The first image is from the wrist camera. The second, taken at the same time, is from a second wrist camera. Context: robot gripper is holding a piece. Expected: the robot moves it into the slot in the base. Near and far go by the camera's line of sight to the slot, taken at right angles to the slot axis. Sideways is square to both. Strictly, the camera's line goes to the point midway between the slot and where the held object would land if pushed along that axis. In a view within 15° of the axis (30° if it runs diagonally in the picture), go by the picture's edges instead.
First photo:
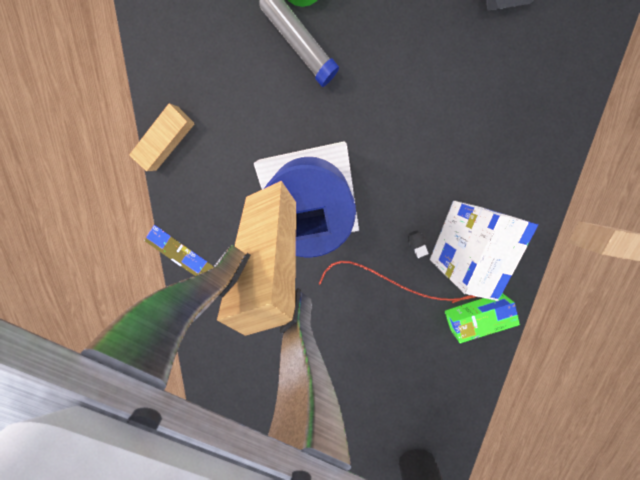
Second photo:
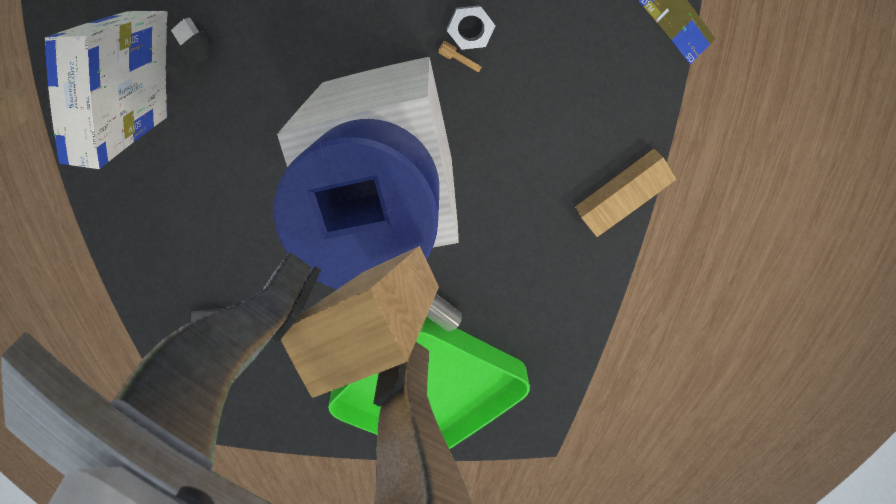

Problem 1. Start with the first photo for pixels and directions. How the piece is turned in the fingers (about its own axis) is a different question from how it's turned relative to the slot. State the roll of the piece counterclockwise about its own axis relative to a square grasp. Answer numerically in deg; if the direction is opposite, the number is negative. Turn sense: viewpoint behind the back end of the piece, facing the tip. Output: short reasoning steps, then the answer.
Across its tip, its midline runs from (255, 206) to (289, 191)
Square in the fingers, that would run from (261, 211) to (282, 186)
So it's rolled about 25° clockwise
Answer: -25

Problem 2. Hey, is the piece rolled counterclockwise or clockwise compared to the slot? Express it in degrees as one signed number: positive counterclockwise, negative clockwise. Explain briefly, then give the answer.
Across its tip, its midline runs from (255, 206) to (289, 191)
Matched to the slot, that would run from (252, 203) to (290, 195)
So it's rolled about 14° counterclockwise
Answer: +14

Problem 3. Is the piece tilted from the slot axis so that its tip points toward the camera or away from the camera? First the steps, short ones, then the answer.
If it were straight, the piece would be seen about 20° from end-on
It's seen about 37° from end-on
Its back end leans 37 - 20 = 17° away from the camera, so its tip points toward the camera
Answer: toward

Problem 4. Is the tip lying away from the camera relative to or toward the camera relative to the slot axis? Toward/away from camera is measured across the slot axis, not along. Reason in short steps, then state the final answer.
The first photo: tip at (271, 199), slot at (308, 224)
The second photo: tip at (400, 279), slot at (348, 208)
Let g be the gap along the axis, d the offset away from the first photo's camera, and s the offset to the right in the first photo
s ≈ -27.3 mm
In the first photo it looks -11.8 mm out along the axis: 0.38 g + 0.9 d + 0.19 s = -11.8
In the second photo it looks 14.1 mm out along the axis: 0.42 g - 0.89 d + 0.18 s = 14.1
Solving: g = 15.7 mm, d = -14.0 mm
Answer: toward
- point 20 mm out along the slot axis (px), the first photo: (306, 236)
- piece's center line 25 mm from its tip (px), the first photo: (268, 228)
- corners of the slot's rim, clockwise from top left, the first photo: (288, 215), (323, 209), (328, 232), (294, 238)
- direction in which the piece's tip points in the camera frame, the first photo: [-0.07, -0.73, 0.68]
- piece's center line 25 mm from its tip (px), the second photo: (387, 293)
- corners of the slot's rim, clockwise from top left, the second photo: (313, 194), (373, 180), (384, 222), (326, 234)
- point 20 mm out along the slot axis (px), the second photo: (337, 229)
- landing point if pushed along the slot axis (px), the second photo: (404, 259)
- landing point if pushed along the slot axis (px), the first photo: (276, 192)
